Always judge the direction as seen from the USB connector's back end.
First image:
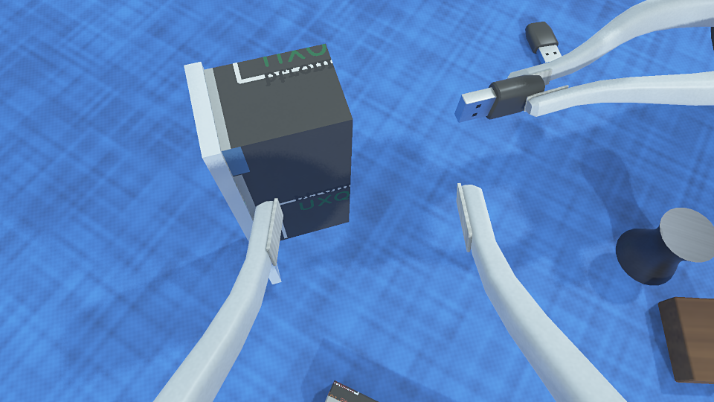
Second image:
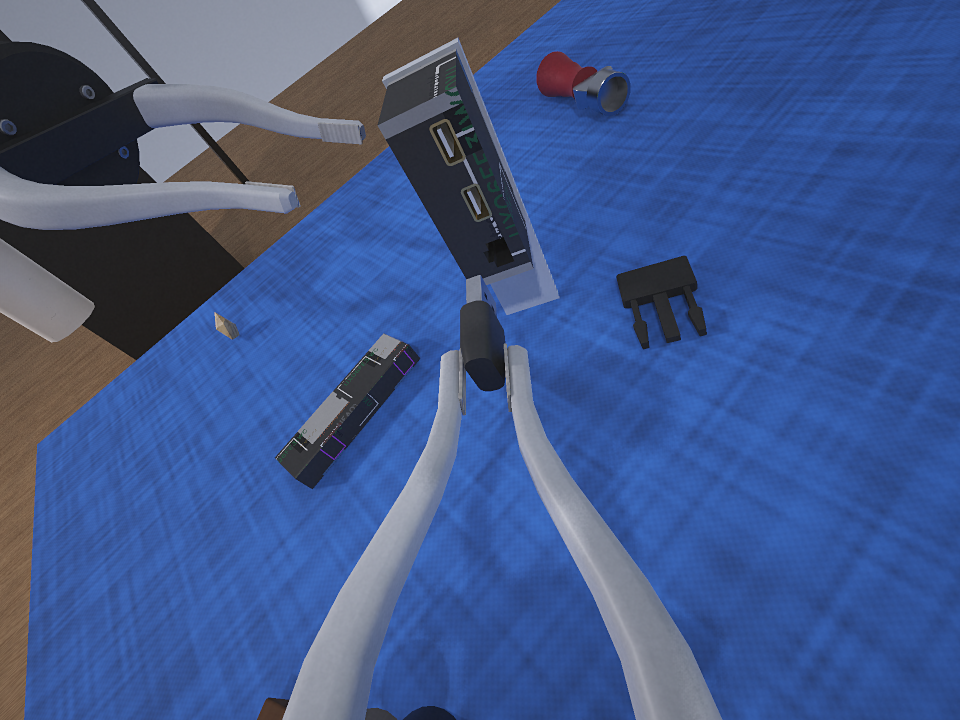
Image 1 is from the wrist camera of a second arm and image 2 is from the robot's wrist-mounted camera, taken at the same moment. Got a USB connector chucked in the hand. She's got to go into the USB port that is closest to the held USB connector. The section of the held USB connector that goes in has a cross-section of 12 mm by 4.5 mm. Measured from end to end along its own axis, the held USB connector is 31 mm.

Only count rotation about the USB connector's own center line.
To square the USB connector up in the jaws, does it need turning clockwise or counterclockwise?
clockwise

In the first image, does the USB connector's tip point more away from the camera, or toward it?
toward

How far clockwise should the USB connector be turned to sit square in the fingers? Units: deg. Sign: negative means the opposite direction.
+17
